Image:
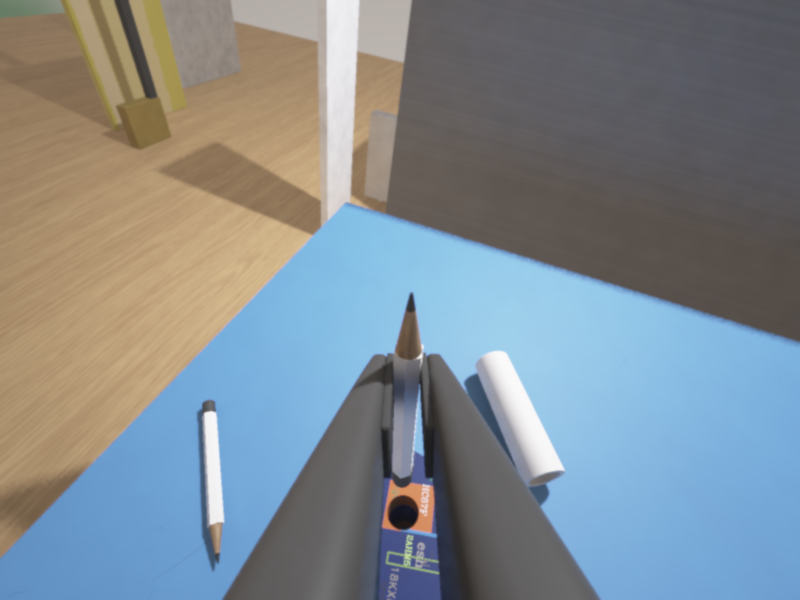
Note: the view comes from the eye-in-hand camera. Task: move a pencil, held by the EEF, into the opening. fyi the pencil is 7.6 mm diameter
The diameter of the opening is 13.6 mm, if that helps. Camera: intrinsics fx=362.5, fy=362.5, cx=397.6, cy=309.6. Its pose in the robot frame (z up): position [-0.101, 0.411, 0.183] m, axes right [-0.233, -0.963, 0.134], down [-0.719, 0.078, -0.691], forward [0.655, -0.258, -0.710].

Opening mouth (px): [402, 512]
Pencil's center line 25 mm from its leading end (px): [403, 447]
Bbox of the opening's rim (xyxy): [386, 494, 419, 530]
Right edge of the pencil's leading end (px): [409, 478]
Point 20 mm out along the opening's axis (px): [402, 494]
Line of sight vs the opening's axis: 17°
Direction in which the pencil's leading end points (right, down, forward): [-0.01, 0.73, 0.68]
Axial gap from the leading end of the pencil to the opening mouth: 26.5 mm
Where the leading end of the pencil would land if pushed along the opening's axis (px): [403, 502]
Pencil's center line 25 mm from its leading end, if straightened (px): [400, 448]
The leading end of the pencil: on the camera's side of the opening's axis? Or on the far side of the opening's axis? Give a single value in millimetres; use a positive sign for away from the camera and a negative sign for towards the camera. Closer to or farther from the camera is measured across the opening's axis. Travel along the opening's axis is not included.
3.6
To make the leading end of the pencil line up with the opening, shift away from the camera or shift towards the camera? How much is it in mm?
3.6 mm towards
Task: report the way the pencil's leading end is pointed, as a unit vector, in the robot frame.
[-0.08, -0.10, -0.99]
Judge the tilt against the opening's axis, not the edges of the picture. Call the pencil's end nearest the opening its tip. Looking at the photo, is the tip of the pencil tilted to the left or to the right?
To the left.
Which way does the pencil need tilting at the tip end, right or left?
Right
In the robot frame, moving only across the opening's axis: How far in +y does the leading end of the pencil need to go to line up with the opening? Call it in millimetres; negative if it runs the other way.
0.9
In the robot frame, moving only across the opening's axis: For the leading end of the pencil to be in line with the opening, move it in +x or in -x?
-x
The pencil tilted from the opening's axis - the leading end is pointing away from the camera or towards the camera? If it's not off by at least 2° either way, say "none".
none
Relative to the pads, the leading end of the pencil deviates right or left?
Left
